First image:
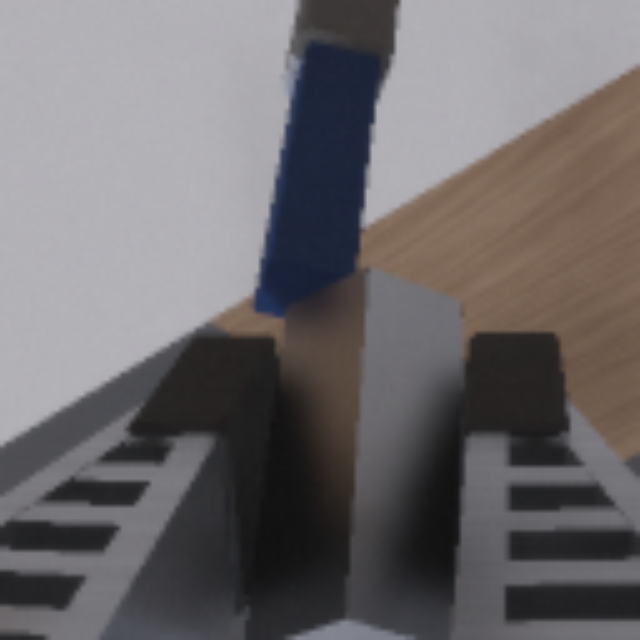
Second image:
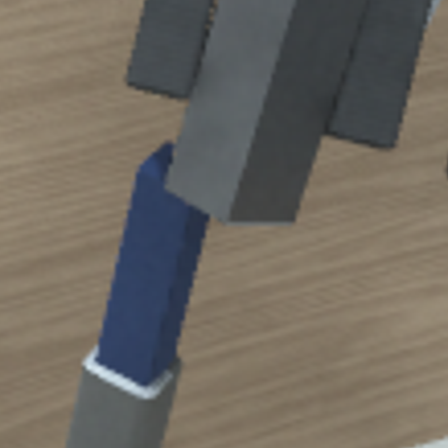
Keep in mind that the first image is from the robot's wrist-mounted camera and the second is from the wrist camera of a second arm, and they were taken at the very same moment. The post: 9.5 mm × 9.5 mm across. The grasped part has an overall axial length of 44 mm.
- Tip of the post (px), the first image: x=303, y=295
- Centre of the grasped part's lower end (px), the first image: x=377, y=338
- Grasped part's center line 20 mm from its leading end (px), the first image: x=369, y=479
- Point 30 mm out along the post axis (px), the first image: x=268, y=538
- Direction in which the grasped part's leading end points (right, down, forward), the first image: [0.03, -0.64, 0.76]
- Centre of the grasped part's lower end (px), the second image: x=231, y=191
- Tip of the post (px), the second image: x=180, y=167
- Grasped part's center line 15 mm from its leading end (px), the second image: x=259, y=97
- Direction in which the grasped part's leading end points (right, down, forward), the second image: [-0.21, 0.87, 0.44]
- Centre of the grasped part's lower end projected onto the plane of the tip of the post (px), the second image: x=228, y=200
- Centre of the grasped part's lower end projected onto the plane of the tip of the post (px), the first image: x=378, y=326
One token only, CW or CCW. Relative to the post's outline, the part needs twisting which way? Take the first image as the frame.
CW
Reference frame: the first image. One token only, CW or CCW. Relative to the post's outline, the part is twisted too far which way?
CCW
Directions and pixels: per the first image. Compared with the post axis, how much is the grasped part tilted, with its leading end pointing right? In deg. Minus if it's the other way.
-1
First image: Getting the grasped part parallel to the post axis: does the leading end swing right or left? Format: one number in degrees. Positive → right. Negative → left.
1
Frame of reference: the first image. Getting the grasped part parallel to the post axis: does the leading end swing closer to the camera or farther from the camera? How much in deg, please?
8° closer
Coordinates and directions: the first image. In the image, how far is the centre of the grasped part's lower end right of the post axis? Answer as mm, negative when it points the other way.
8.5
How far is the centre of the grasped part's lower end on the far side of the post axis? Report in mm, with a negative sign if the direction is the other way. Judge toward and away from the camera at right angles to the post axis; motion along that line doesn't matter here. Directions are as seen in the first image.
3.8
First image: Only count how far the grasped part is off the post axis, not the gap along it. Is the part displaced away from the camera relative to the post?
Yes
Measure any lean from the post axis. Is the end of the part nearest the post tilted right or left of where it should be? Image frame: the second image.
left
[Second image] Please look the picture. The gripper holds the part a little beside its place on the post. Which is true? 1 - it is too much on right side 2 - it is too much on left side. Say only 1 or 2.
1
